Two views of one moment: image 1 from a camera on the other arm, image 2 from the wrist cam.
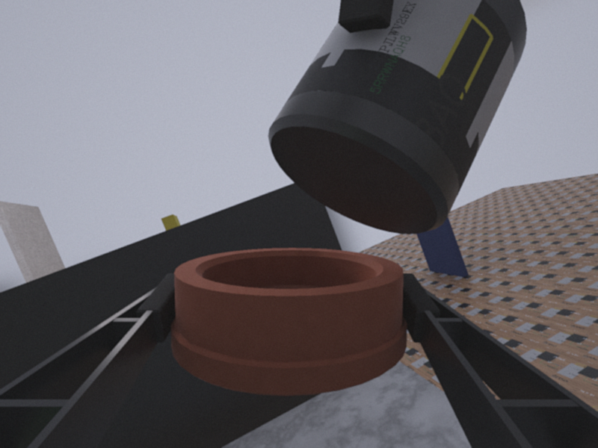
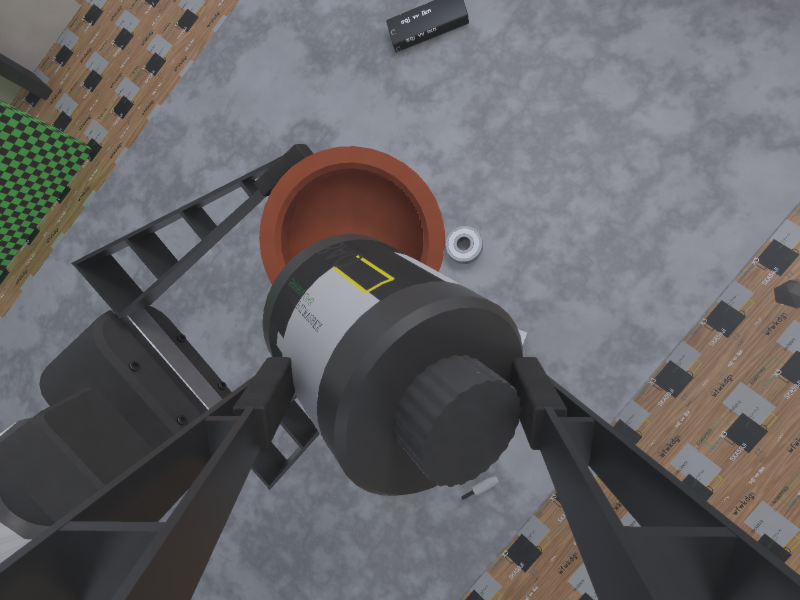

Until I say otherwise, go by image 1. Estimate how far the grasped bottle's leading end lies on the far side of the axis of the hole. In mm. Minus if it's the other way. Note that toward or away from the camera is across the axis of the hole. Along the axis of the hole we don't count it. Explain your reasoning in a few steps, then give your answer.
Leading end at (347, 187), hole at (289, 264)
Gap along the axis ≈ 25.8 mm
Pushed straight in, it lands at (346, 273)
Its miss has a component of 8.5 px towards the camera
Scale that way ≈ 0.66 px/mm
Offset = 8.5 / 0.66 = 12.9 mm
Answer: -12.9

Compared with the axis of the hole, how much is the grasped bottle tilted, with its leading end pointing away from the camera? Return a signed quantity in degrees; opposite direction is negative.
-21

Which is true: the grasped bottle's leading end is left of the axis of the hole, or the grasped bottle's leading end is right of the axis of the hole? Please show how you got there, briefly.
Leading end at (347, 187), hole at (289, 264)
Gap along the axis ≈ 25.8 mm
Pushed straight in, it lands at (346, 273)
Its miss has a component of 56.6 px right
Scale that way ≈ 3.12 px/mm
Offset = 56.6 / 3.12 = 18.1 mm
Answer: right
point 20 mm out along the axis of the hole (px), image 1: (289, 205)
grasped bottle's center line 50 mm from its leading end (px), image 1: (417, 62)
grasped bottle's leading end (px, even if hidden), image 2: (341, 310)
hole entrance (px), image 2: (351, 242)
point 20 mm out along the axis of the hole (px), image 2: (344, 246)
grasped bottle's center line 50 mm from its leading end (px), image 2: (417, 381)
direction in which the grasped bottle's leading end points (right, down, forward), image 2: [-0.51, -0.36, 0.78]
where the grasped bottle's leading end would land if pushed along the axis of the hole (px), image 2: (351, 297)

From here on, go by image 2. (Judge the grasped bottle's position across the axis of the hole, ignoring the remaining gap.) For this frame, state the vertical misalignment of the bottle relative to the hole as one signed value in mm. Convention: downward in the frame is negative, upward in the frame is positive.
-22.3 mm

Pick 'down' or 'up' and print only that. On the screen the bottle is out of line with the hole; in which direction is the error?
down

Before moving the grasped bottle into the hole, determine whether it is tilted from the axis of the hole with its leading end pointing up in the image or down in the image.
up

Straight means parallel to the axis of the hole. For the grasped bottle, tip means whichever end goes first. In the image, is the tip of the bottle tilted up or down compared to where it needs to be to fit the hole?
up

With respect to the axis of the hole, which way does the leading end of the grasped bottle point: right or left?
left

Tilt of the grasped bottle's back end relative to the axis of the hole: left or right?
right
